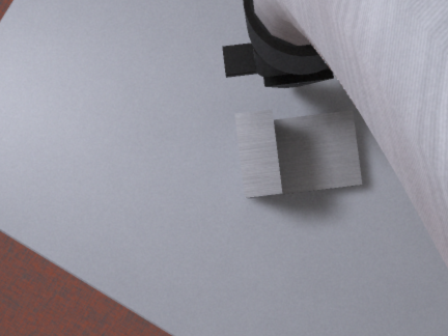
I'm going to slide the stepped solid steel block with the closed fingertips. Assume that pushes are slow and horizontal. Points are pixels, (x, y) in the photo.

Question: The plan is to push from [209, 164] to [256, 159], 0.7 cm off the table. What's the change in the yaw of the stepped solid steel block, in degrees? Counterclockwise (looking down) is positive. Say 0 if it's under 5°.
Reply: 0
